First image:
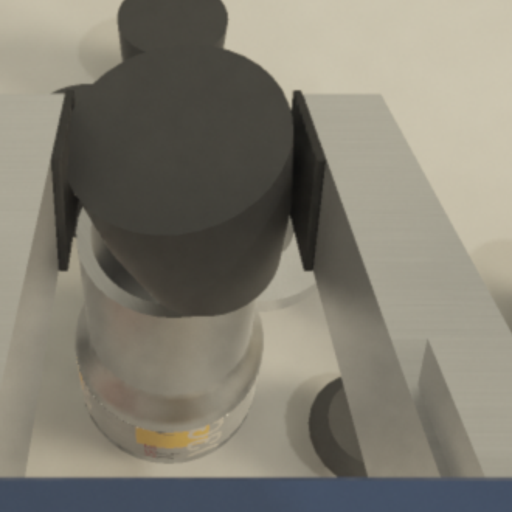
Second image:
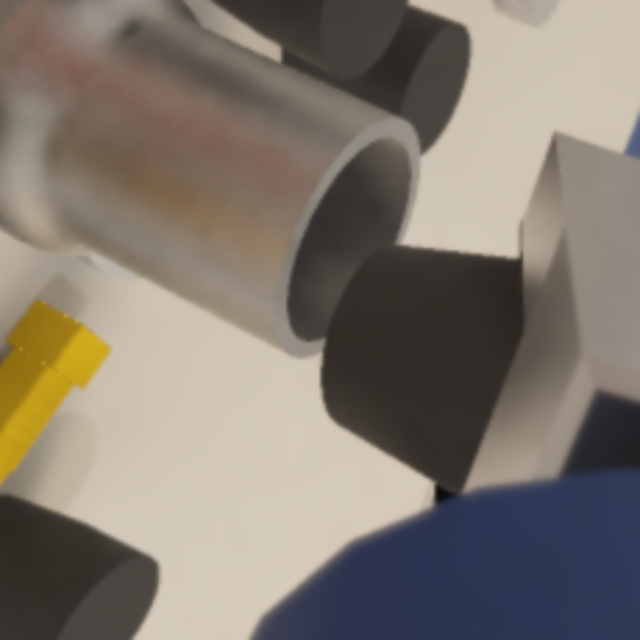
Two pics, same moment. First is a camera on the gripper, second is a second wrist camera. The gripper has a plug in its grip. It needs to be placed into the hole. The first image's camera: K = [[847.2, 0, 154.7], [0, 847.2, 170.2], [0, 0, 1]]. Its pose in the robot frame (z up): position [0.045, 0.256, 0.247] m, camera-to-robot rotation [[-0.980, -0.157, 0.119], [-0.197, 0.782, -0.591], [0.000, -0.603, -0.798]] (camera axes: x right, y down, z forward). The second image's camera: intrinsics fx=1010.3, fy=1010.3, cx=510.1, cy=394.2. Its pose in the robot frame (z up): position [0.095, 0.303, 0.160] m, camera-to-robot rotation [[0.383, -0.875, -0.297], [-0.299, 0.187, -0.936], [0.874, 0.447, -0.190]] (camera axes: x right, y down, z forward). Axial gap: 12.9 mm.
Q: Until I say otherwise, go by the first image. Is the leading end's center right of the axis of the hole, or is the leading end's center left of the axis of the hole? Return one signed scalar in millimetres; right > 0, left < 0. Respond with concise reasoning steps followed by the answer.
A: Leading end at (207,248), hole at (172,231)
Gap along the axis ≈ 12.9 mm
Pushed straight in, it lands at (204,282)
Its miss has a component of 34.9 px right
Scale that way ≈ 4.91 px/mm
Offset = 34.9 / 4.91 = 7.1 mm
Final answer: 7.1
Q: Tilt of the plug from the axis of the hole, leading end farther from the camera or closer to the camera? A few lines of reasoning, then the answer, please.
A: If it were straight, the plug would be seen about 32° from end-on
It's seen about 29° from end-on
Its rear end leans 32 - 29 = 3° closer to the camera, so its leading end points farther from the camera
Final answer: Farther
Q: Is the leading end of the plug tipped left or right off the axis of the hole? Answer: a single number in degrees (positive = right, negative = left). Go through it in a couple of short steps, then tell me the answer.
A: Leading end at (207,248)
30 mm back along its center line: (182,158)
If it were straight, that would be at (216,148)
The difference has a component of 34.0 px left
At about 6.31 px/mm, that's 34.0 / 6.31 = 5.4 mm
Its rear end leans asin(5.4 / 30) = 10° that way, so its leading end points right
Final answer: 10
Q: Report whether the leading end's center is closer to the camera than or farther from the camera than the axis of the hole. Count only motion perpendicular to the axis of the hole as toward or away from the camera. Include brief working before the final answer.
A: The first image: leading end at (207,248), hole at (172,231)
The second image: leading end at (375,337), hole at (353,242)
Let g be the gap along the axis, d the offset away from the first image's camera, and s the offset to the right in the first image
s ≈ 7.1 mm
In the first image it looks -3.0 mm out along the axis: 0.54 g + 0.84 d - 0.03 s = -3.0
In the second image it looks 8.7 mm out along the axis: 0.92 g + 0.36 d + 0.14 s = 8.7
Solving: g = 12.9 mm, d = -11.6 mm
Final answer: Closer
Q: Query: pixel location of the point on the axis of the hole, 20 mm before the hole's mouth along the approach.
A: (174,173)
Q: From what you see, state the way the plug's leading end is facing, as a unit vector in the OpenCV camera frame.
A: [0.18, 0.55, 0.82]
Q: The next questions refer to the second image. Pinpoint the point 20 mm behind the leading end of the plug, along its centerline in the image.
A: (499,379)
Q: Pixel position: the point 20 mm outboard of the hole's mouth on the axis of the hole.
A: (465,298)
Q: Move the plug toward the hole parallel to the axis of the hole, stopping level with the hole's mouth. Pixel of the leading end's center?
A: (300,299)
